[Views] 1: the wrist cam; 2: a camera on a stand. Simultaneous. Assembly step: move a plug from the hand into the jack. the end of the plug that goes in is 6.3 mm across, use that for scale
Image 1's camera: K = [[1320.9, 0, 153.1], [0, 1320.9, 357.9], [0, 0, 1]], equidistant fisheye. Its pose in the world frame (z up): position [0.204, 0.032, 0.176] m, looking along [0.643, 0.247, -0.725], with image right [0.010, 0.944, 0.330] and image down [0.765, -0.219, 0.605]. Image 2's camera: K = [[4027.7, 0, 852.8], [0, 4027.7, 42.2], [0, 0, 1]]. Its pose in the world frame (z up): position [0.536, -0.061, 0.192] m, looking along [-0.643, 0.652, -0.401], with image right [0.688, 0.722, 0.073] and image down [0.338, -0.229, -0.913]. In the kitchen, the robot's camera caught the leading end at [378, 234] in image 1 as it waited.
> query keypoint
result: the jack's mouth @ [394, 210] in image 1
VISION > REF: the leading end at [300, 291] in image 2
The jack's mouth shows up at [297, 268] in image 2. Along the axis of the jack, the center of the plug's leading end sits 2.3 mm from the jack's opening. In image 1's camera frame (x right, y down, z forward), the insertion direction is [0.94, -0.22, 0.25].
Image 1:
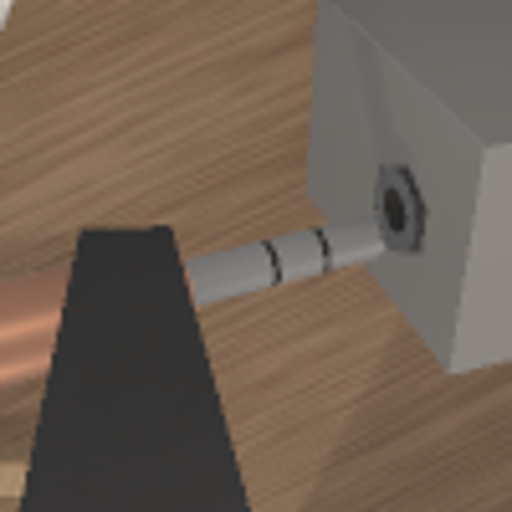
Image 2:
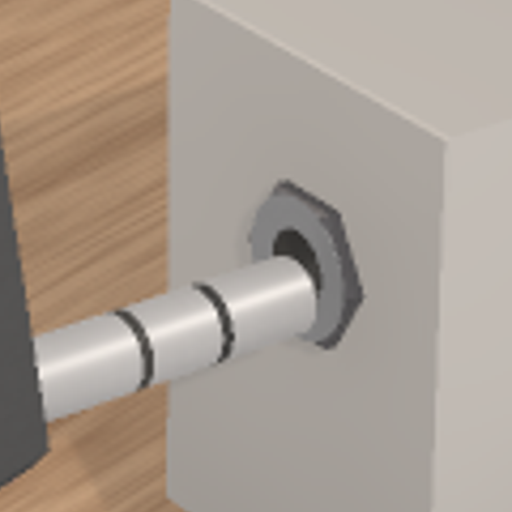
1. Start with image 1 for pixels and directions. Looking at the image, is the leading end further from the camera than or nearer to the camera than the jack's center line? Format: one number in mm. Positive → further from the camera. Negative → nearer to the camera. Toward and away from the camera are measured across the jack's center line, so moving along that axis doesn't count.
2.1
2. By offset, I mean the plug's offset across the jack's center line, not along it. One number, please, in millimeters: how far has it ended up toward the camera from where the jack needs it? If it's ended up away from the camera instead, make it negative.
-2.1 mm
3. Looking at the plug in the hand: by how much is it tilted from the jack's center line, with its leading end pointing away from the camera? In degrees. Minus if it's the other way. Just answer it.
0
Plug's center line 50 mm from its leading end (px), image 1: [34, 325]
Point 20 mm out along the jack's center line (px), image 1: [263, 237]
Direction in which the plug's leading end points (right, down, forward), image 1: [0.94, -0.26, 0.24]
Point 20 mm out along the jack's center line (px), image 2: [84, 337]
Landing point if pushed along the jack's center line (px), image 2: [324, 283]
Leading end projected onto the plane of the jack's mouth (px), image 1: [392, 231]
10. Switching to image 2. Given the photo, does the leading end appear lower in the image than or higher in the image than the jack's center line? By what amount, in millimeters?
Lower, 1.8 mm
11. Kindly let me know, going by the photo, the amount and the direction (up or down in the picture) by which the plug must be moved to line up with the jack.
Up, 1.8 mm
